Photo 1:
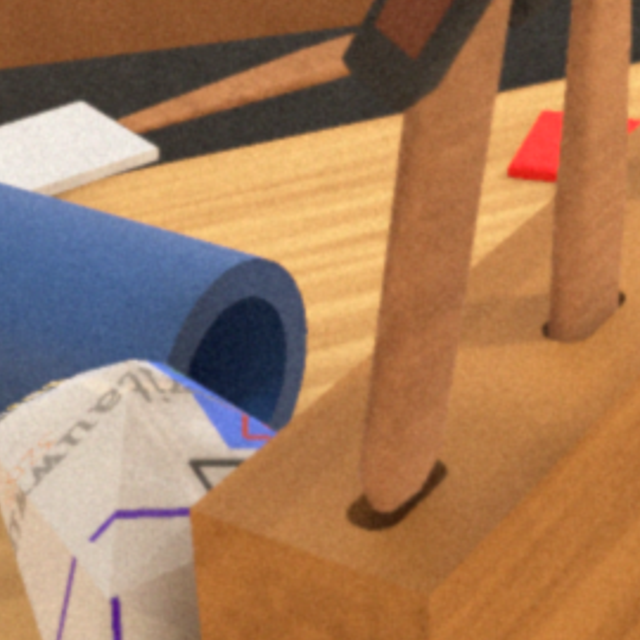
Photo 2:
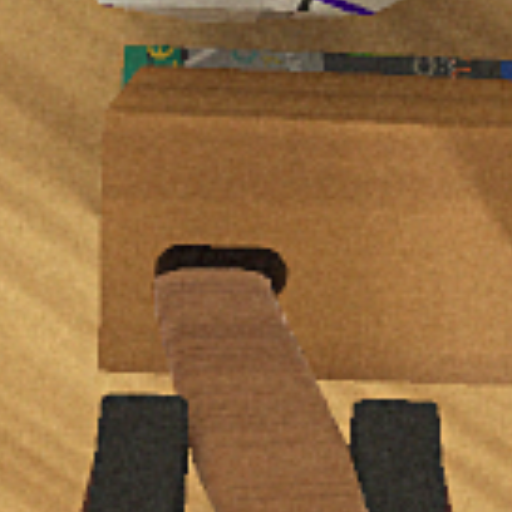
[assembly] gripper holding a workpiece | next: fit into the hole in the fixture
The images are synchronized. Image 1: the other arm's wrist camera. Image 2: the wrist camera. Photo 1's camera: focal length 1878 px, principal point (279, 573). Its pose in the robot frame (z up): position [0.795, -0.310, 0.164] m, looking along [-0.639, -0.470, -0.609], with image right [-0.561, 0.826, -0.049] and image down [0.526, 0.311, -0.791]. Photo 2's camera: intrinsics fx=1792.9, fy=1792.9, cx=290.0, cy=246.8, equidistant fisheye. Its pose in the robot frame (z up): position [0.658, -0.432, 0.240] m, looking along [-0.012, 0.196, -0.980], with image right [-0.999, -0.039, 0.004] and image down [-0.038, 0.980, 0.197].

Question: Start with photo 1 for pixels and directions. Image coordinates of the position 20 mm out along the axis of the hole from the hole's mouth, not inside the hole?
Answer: (395, 318)

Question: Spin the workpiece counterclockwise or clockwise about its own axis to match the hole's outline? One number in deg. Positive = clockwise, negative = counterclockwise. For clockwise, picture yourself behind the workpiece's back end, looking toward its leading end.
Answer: +0.8

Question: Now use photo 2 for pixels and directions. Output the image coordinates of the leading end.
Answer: (206, 280)

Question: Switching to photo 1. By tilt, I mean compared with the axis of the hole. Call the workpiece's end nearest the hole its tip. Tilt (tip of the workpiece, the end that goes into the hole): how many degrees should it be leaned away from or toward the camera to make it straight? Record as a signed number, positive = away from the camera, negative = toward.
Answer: 5.2°

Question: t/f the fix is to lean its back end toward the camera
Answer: true

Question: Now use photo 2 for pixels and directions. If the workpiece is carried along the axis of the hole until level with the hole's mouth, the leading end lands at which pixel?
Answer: (206, 278)

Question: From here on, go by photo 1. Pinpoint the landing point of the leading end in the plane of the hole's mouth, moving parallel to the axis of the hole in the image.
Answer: (395, 501)

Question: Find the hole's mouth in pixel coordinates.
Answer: (397, 492)

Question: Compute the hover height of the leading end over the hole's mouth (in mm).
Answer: 1 mm

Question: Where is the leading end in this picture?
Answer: (395, 495)

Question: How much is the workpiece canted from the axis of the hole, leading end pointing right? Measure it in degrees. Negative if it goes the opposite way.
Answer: -7.6

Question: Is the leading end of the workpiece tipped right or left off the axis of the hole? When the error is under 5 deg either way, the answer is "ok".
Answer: left

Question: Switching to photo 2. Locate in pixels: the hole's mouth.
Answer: (220, 272)

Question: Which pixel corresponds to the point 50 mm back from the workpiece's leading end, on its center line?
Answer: (271, 457)

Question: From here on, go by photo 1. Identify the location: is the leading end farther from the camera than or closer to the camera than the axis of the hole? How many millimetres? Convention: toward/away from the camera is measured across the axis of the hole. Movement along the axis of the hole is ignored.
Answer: closer, 2 mm

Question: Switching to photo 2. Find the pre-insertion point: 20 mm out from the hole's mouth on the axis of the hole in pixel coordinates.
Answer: (213, 317)

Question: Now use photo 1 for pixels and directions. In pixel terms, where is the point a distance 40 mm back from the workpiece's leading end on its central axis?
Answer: (450, 105)

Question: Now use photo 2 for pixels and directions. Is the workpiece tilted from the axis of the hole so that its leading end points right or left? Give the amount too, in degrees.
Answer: left, 8.2 deg

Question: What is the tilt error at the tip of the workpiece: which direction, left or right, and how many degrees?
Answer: Left, 8.2°

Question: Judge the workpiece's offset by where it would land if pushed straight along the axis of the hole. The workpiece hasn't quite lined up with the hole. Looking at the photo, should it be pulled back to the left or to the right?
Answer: It should be pulled back to the right.

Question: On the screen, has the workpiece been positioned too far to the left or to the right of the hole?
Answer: It has been positioned too far to the left.
